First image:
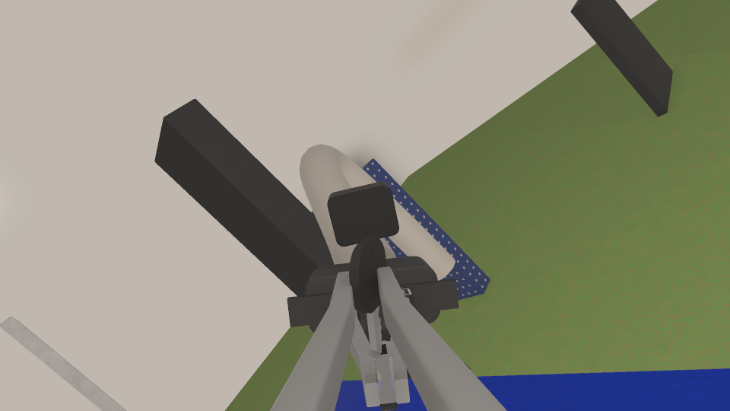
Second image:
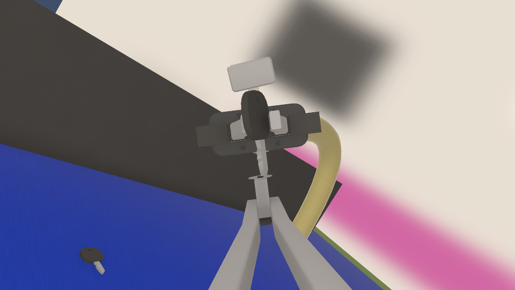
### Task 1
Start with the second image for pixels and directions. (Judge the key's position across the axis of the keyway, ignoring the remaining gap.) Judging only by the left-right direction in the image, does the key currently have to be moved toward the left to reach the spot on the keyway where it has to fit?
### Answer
Yes

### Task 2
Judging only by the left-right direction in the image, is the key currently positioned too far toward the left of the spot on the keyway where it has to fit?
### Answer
No

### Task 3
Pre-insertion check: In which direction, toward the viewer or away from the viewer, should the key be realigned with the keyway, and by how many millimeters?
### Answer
Toward the viewer, 2.3 mm
